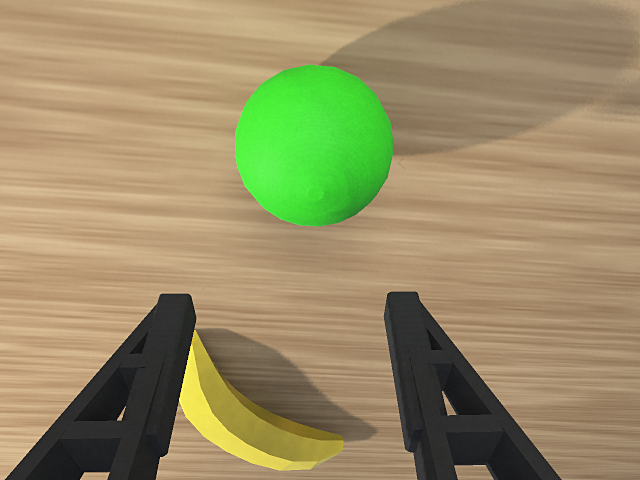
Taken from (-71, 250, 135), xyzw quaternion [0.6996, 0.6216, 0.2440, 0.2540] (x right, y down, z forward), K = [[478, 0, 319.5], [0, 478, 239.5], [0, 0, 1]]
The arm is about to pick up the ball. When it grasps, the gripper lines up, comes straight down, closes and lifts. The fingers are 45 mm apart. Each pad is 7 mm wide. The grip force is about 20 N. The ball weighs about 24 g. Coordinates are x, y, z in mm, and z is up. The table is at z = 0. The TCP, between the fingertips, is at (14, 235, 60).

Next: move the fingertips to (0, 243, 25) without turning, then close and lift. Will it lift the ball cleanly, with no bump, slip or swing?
Yes.

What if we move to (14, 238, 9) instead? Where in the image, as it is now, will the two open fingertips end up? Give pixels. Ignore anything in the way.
(230, 182) and (373, 181)

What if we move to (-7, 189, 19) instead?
(33, 158) and (197, 158)
